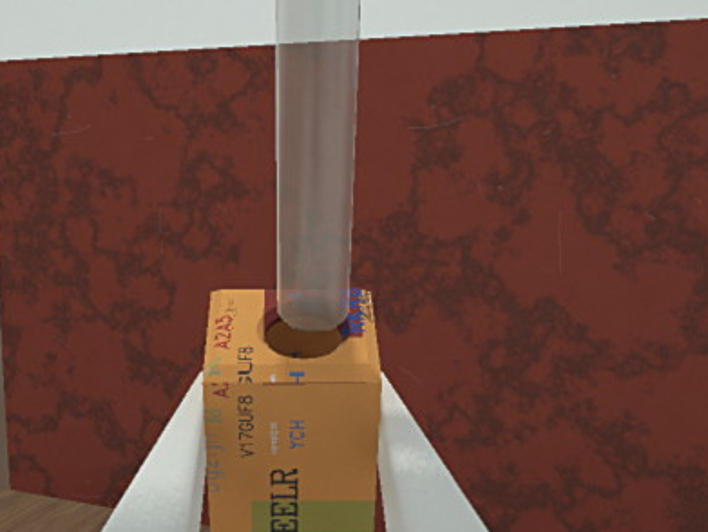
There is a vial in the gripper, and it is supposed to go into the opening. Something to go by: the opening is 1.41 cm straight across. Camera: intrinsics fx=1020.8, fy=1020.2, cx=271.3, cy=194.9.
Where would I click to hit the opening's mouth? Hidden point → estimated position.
(303,329)
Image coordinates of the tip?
(312,312)
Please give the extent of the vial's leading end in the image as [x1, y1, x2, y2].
[281, 293, 344, 332]
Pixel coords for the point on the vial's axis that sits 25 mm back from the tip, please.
(314,195)
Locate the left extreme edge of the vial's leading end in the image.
(281,311)
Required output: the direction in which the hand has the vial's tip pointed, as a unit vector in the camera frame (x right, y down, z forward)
[0.01, 0.85, 0.52]
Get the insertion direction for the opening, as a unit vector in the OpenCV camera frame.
[0.01, 0.87, 0.50]
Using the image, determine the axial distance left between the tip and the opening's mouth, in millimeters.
0.6
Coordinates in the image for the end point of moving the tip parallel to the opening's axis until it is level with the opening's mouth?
(312,315)
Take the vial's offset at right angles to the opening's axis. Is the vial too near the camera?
No
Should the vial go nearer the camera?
Yes
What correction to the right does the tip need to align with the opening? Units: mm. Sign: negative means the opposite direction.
-1.7
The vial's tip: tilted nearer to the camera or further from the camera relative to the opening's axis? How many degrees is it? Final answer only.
1 degree further
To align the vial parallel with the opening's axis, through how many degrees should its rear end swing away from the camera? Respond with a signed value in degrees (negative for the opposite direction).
1
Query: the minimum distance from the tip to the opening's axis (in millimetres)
4.5
